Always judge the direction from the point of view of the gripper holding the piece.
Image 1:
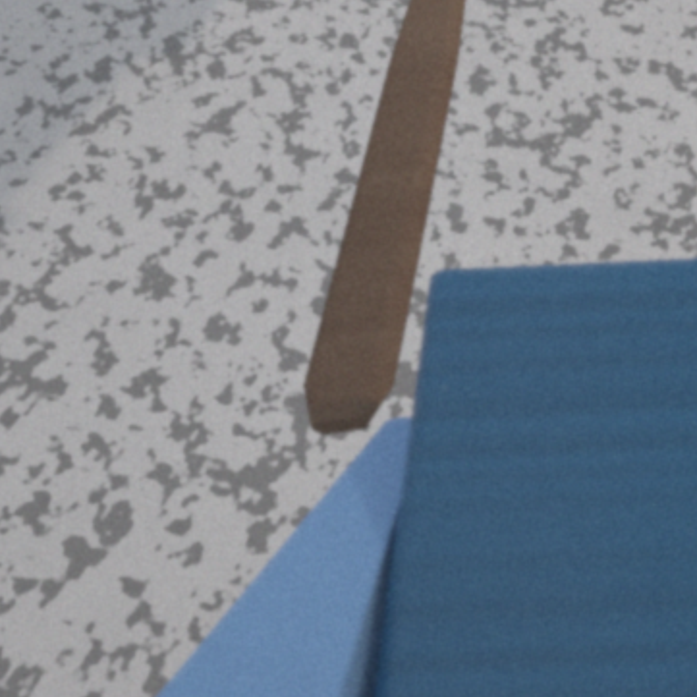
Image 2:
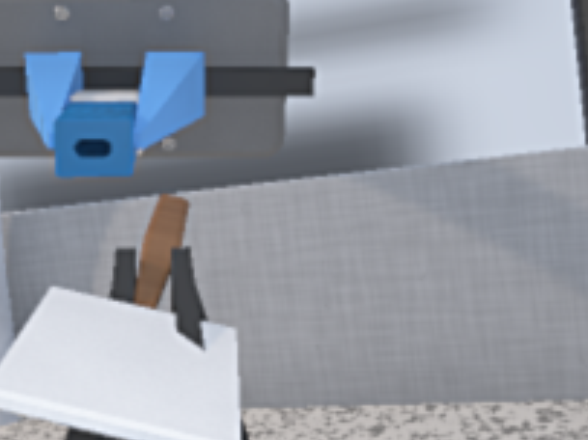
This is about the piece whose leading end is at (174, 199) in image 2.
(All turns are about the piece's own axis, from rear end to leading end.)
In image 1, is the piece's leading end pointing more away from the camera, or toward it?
toward

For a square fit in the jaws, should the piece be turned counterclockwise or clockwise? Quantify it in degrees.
counterclockwise, 13°
